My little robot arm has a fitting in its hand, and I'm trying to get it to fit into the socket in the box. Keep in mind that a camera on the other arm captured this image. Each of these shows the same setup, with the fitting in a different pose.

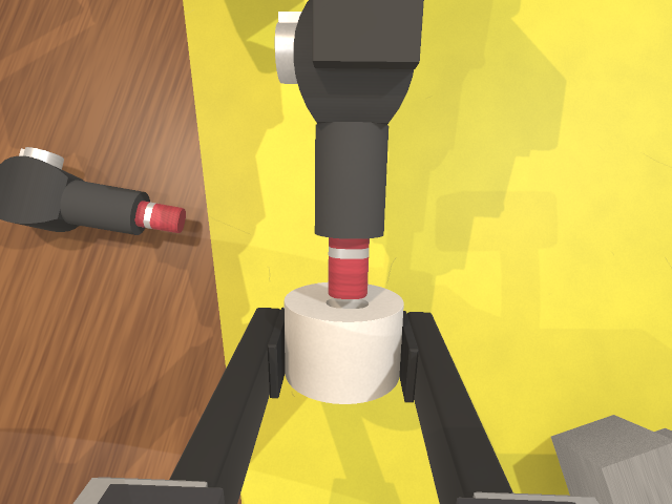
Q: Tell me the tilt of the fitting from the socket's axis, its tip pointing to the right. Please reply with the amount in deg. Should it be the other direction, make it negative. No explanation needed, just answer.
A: 0
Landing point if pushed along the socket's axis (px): [347, 302]
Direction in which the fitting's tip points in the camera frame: [-0.02, 0.98, 0.21]

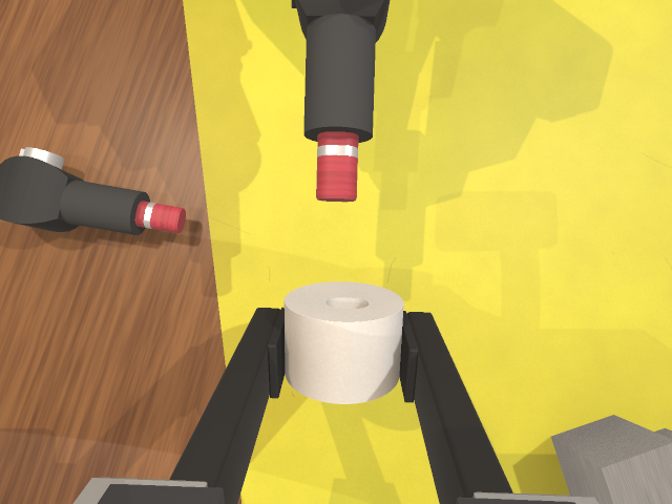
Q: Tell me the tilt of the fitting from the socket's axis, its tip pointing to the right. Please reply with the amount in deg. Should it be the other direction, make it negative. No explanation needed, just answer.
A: 0
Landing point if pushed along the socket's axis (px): [334, 299]
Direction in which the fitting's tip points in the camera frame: [-0.03, 1.00, 0.02]

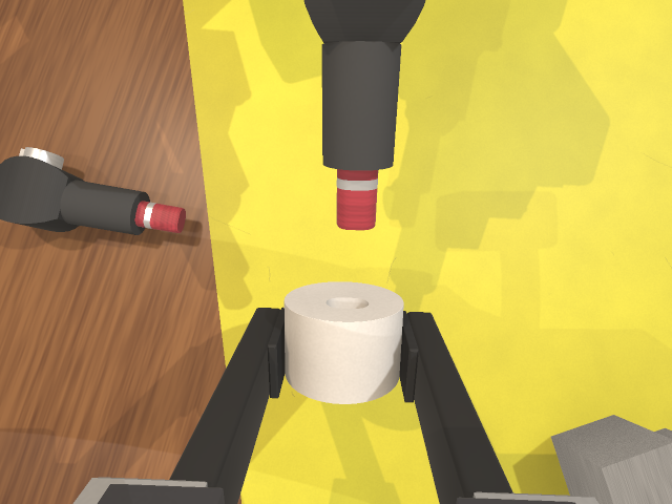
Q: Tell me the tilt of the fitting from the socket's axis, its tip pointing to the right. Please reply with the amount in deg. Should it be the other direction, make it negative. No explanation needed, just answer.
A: 0
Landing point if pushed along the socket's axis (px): [353, 296]
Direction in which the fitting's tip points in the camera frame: [-0.01, 0.91, 0.41]

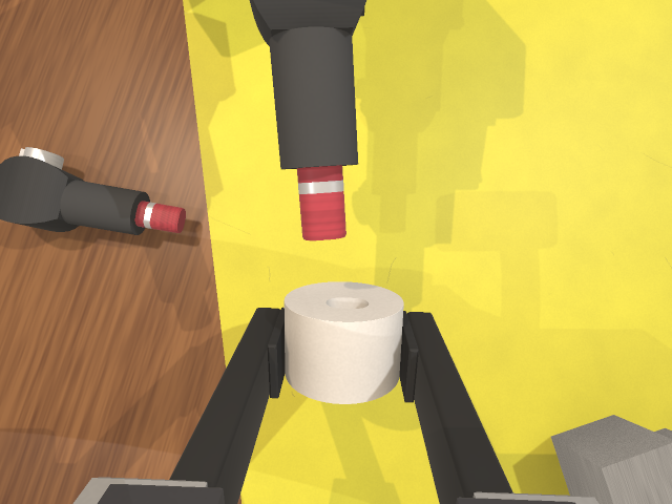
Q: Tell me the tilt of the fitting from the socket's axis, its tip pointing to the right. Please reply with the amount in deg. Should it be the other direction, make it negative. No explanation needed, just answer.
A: 5
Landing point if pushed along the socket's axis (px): [323, 312]
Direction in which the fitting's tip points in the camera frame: [0.06, 0.98, 0.21]

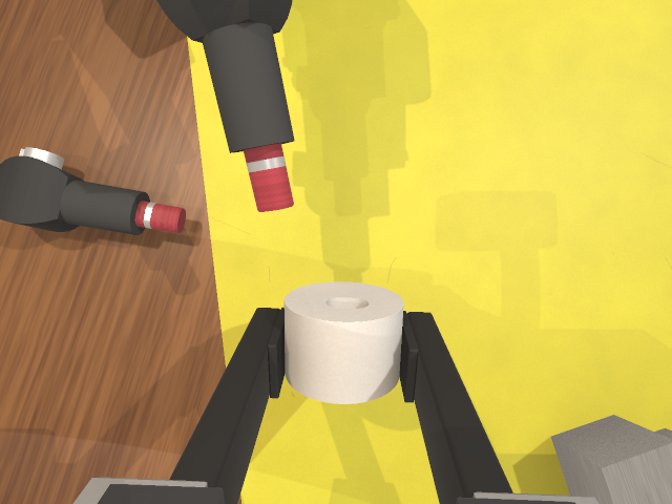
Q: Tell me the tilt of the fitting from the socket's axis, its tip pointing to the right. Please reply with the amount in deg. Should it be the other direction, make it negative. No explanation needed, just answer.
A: 11
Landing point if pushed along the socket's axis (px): [277, 292]
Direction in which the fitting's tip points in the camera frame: [0.18, 0.95, 0.26]

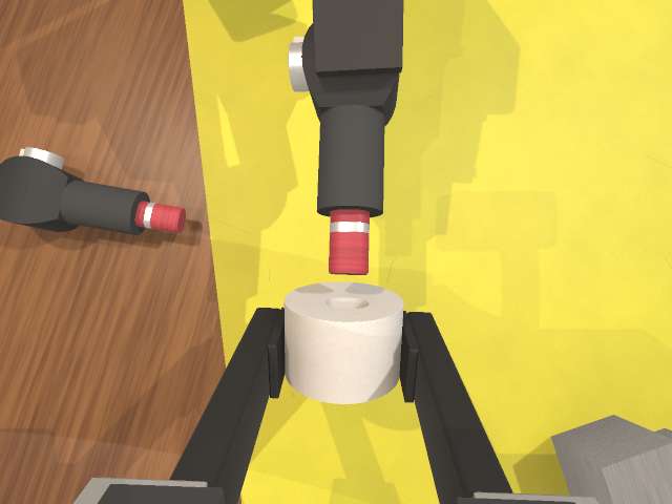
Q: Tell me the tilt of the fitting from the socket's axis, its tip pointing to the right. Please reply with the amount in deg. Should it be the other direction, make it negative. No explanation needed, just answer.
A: 0
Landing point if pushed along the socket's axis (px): [347, 303]
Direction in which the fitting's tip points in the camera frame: [-0.03, 0.99, -0.12]

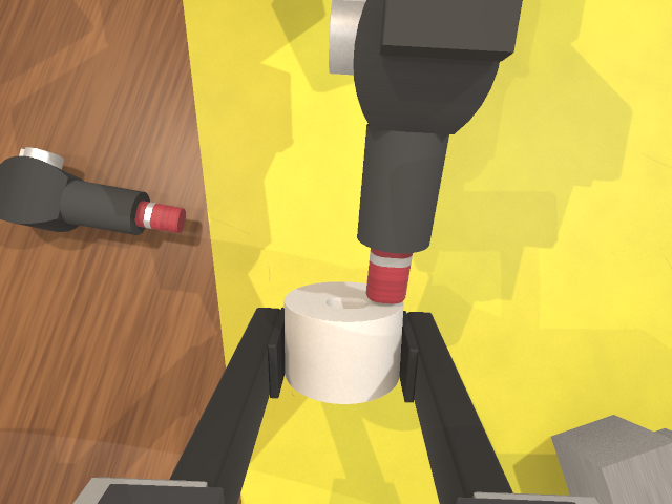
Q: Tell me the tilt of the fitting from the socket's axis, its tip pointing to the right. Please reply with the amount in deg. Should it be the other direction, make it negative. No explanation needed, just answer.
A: -3
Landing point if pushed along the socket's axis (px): [385, 304]
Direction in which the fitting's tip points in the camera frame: [-0.05, 0.90, 0.44]

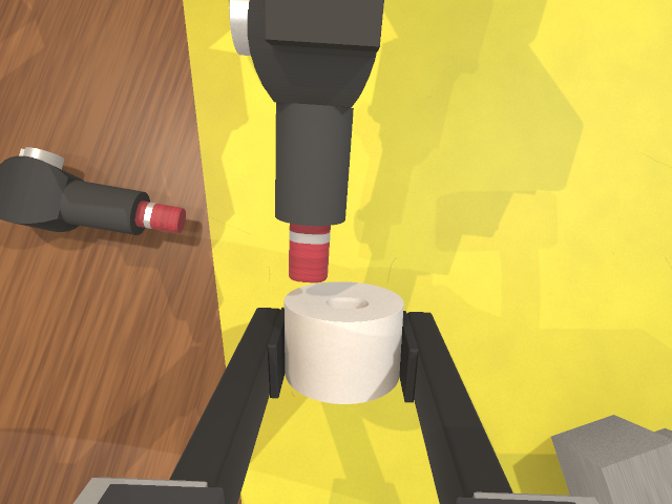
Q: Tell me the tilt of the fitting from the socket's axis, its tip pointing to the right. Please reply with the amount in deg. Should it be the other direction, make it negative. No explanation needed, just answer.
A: -2
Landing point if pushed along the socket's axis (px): [307, 300]
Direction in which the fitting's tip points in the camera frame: [-0.06, 0.94, 0.34]
